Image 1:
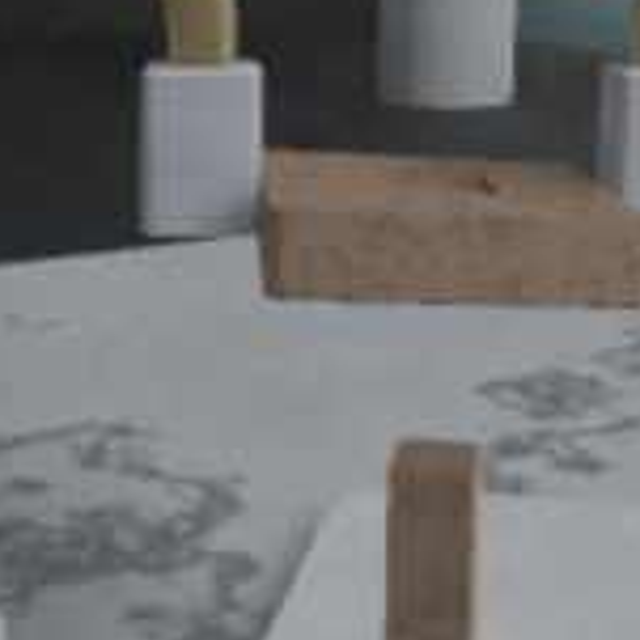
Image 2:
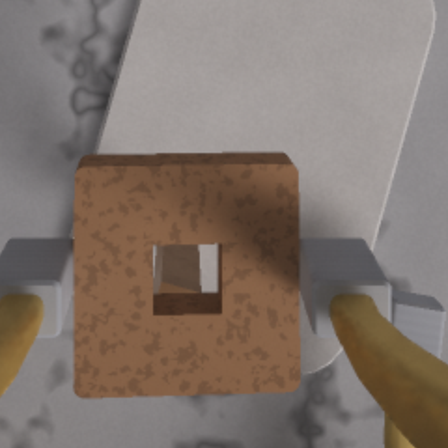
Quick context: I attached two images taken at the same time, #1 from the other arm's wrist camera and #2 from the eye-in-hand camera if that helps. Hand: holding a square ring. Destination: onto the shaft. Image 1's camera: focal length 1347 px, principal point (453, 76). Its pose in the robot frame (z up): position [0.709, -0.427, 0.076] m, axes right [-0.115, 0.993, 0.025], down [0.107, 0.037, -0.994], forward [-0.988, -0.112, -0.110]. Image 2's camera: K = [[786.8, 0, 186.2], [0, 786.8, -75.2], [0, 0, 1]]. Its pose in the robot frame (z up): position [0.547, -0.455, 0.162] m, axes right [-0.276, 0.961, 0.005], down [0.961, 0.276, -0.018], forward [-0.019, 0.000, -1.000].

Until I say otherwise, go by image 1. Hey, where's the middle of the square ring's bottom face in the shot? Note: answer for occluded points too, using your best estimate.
(434, 261)
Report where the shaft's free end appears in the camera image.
(436, 455)
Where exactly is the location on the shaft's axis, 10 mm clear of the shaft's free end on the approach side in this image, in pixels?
(438, 335)
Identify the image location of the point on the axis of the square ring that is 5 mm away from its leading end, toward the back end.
(437, 206)
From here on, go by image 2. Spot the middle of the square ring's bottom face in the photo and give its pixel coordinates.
(184, 259)
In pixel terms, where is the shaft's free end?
(175, 307)
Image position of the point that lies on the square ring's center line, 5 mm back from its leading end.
(186, 273)
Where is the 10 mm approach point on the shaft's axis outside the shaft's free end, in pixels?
(175, 339)
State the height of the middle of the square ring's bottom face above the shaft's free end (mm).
12.8 mm
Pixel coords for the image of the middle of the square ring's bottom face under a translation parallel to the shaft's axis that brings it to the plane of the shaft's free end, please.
(184, 227)
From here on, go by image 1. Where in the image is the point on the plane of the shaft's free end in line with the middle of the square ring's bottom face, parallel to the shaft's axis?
(430, 399)
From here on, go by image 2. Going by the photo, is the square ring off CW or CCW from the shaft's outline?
It's off 16° CCW.
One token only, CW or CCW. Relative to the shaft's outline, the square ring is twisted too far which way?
CCW
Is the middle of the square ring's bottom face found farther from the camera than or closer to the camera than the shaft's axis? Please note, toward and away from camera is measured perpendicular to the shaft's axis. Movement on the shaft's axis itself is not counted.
Closer
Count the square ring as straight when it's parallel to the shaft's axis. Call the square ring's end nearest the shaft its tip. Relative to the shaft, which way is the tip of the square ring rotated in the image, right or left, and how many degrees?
Left, 3 degrees
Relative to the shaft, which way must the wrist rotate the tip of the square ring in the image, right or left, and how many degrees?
Right, 3 degrees
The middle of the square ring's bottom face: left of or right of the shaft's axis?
Right
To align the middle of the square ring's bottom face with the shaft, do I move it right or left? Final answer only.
Left
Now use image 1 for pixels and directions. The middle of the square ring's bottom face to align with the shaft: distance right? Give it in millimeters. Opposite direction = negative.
0.6
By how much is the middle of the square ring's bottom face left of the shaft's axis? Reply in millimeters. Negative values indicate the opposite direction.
0.6
